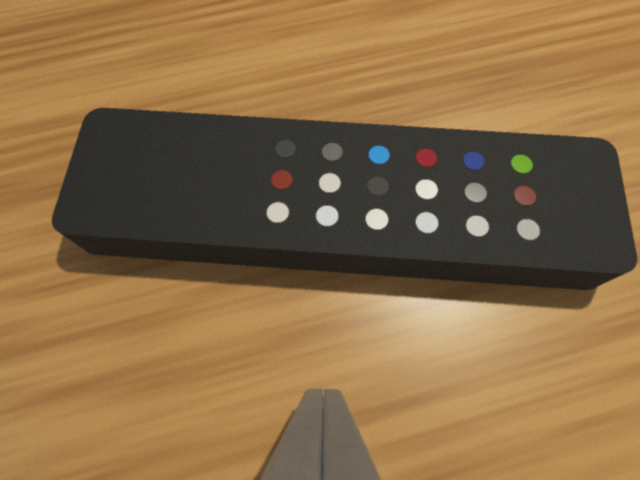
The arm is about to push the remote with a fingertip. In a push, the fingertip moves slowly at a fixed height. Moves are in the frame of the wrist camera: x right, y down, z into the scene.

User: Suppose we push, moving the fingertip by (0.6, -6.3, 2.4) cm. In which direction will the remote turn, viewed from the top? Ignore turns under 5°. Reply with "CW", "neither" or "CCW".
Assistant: neither

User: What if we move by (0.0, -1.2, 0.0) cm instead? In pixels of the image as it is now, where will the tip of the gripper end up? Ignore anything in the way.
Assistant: (323, 354)

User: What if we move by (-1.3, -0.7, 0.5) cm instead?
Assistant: (281, 365)
